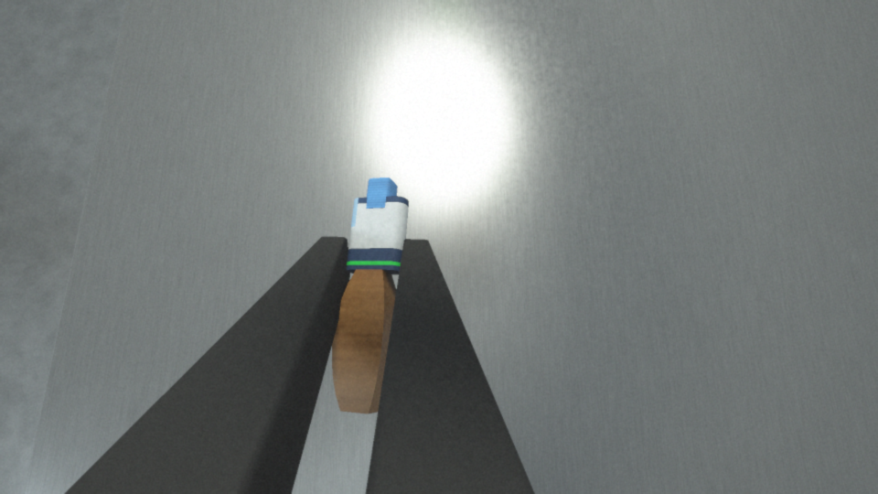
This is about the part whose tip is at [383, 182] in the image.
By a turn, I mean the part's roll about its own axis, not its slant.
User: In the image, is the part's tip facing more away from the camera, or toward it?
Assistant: Away

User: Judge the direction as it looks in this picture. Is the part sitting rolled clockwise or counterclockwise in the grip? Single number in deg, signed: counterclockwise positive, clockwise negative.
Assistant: 17

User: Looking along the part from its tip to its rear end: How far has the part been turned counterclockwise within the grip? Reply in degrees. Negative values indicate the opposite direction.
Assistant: -17

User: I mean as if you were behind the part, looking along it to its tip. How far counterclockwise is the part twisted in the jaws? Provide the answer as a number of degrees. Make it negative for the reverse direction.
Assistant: 17
